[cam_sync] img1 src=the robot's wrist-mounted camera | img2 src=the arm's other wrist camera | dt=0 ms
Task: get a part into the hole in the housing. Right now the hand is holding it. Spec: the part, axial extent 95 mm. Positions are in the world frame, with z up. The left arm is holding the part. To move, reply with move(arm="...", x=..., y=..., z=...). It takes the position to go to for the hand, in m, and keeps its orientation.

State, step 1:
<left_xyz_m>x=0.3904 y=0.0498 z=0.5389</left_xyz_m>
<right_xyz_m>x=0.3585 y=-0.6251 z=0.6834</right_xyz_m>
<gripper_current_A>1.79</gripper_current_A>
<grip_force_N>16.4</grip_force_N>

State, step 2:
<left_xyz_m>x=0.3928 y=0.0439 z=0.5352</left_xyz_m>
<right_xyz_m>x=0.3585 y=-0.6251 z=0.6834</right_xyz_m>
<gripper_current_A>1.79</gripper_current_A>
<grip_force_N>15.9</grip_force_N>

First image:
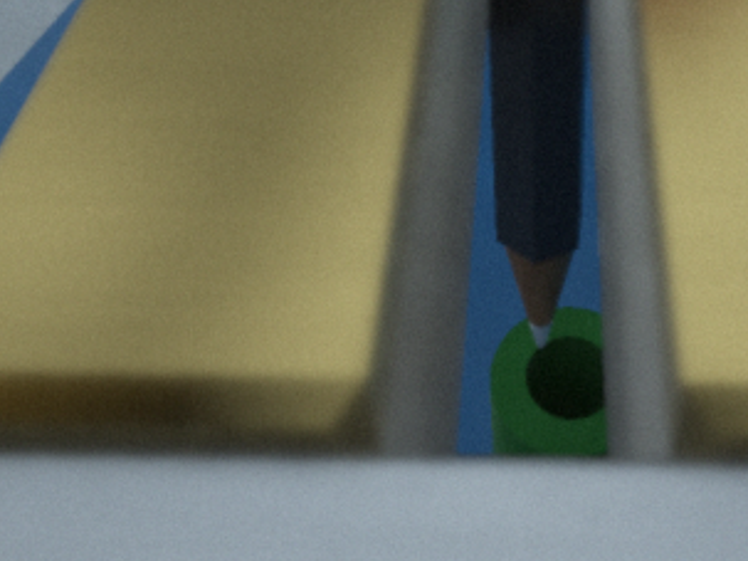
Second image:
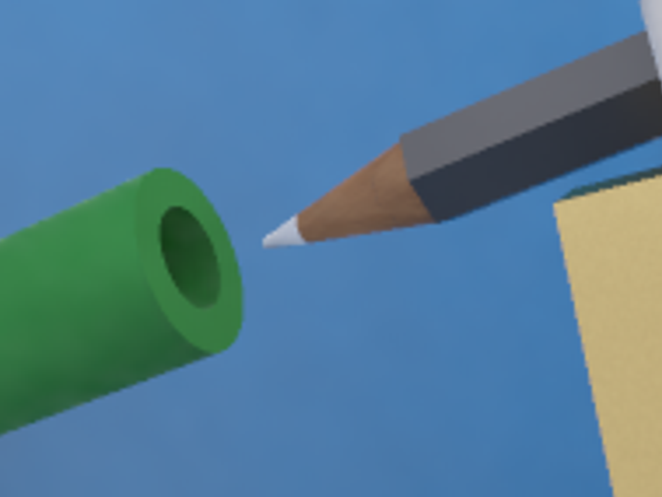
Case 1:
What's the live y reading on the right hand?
-0.6251
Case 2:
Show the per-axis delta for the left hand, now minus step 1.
x=0.0024 y=-0.0059 z=-0.0037
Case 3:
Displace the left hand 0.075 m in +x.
move(arm="left", x=0.4678, y=0.0439, z=0.5352)
